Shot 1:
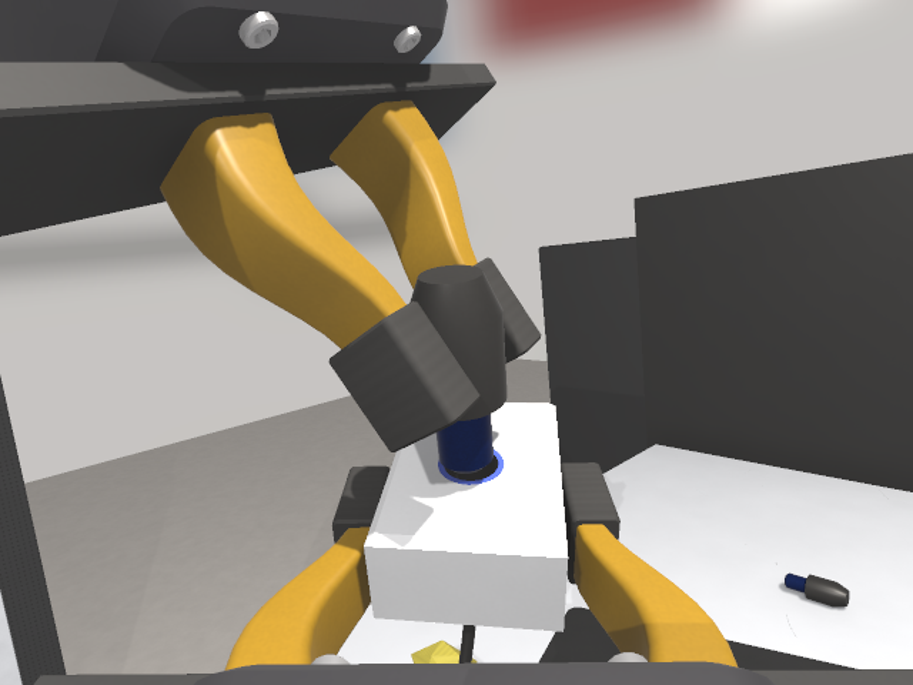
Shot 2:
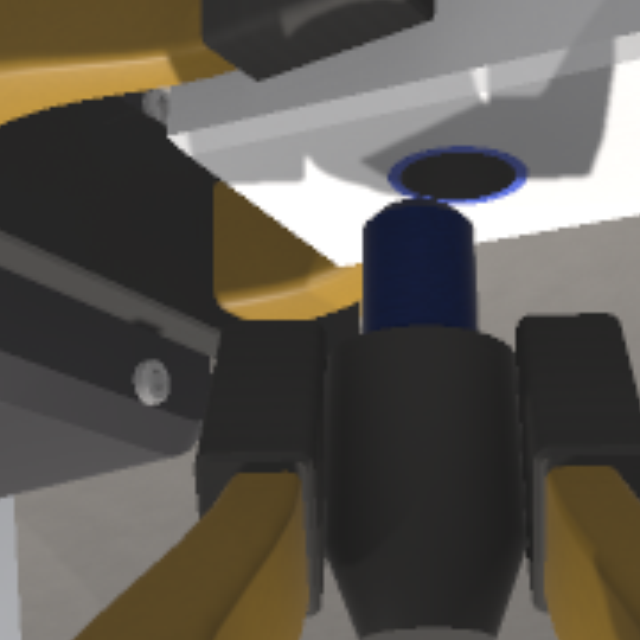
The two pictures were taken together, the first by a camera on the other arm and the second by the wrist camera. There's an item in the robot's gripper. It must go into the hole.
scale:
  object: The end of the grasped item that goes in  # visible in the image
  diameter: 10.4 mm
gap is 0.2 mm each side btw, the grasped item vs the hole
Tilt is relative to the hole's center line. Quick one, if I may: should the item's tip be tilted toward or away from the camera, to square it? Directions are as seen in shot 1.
Away

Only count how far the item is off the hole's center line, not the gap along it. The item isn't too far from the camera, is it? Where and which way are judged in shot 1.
No, it isn't.

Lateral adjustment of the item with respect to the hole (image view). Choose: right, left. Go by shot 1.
Right

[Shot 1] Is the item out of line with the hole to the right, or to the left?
left

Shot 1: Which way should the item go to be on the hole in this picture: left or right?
right

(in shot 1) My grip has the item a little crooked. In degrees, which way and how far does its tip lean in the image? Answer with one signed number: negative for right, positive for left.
-2.5°
